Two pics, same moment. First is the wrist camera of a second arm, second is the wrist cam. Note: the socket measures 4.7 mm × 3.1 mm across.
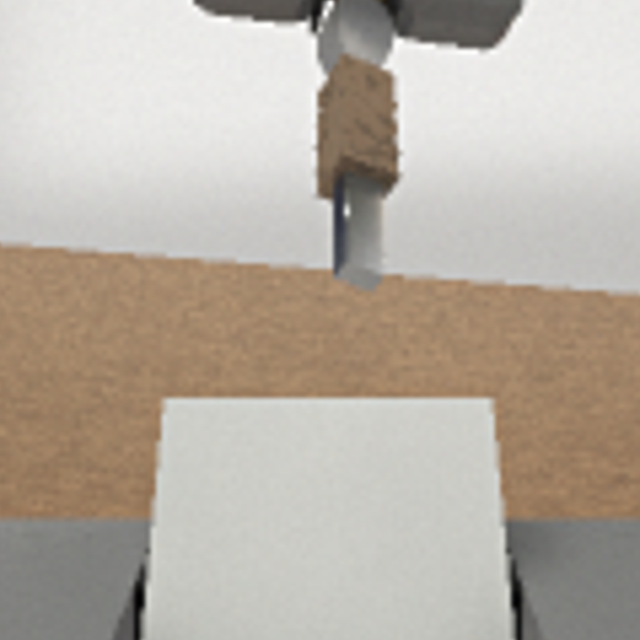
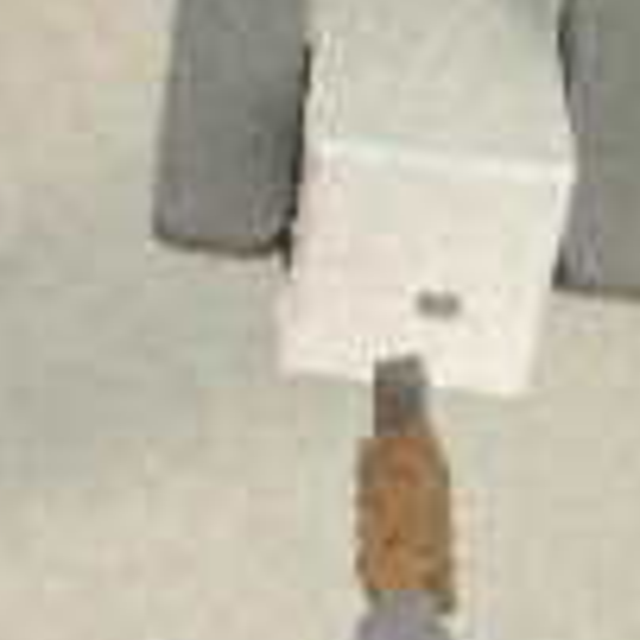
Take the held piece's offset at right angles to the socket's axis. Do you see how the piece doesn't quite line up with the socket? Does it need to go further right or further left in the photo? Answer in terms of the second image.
It needs to go further right.
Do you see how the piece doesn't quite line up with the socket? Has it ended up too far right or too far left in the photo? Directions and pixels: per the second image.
It's ended up too far left.
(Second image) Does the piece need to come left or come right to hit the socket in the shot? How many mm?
Right, 3.7 mm
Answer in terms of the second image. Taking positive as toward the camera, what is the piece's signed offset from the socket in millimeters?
+8.7 mm
